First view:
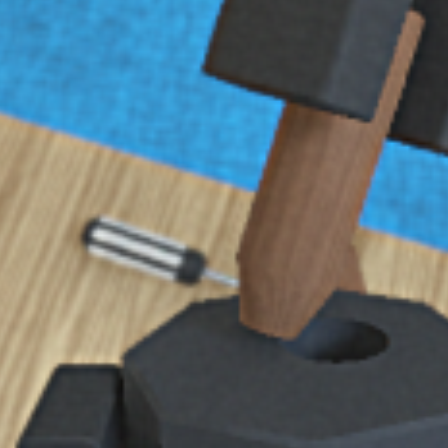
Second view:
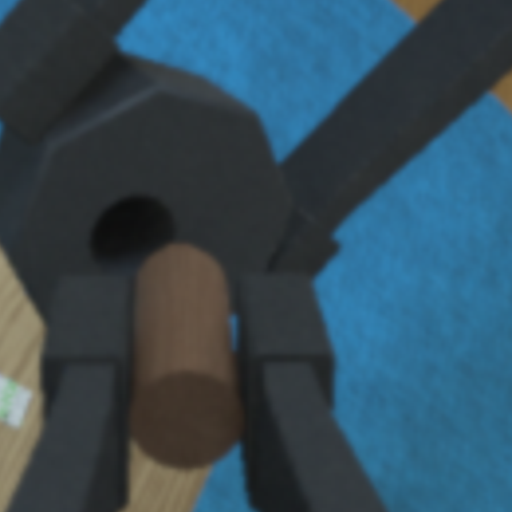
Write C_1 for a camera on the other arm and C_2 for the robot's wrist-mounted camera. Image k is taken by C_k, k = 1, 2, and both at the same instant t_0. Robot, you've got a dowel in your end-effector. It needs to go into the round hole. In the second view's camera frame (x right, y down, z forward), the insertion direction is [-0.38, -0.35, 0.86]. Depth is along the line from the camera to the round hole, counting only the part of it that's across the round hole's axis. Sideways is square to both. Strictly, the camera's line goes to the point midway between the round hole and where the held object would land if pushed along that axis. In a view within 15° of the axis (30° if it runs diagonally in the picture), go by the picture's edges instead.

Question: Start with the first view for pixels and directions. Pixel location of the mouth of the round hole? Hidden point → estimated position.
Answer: (334, 339)
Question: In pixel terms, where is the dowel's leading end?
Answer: (267, 329)
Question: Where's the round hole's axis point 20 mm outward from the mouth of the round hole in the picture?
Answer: (336, 192)
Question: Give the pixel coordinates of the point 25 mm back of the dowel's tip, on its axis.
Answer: (327, 143)
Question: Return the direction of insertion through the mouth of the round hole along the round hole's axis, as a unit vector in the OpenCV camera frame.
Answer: [0.00, 0.95, 0.31]
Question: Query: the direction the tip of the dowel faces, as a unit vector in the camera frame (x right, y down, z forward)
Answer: [-0.30, 0.95, 0.06]
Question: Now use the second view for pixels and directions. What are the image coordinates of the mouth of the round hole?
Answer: (132, 237)
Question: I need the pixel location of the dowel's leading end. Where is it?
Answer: (179, 265)
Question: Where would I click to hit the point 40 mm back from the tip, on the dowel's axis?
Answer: (185, 406)
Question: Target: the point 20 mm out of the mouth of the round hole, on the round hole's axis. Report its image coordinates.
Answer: (185, 297)
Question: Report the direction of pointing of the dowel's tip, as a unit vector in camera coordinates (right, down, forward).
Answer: [0.00, -0.33, 0.94]
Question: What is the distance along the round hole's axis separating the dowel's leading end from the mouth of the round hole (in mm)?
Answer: 2 mm
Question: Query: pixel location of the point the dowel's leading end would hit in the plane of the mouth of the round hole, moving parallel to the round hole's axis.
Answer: (174, 259)
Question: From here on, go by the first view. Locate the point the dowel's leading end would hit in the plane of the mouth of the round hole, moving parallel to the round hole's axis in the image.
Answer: (267, 343)
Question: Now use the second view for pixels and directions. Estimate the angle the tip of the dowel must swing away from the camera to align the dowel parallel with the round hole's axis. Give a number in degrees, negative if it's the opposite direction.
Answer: -16
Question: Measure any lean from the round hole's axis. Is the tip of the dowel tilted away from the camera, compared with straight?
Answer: Yes
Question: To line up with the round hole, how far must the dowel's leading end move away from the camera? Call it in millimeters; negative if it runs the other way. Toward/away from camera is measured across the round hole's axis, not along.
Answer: -8
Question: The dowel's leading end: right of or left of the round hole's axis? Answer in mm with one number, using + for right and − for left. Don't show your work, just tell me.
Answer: 3
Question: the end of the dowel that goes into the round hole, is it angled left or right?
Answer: right
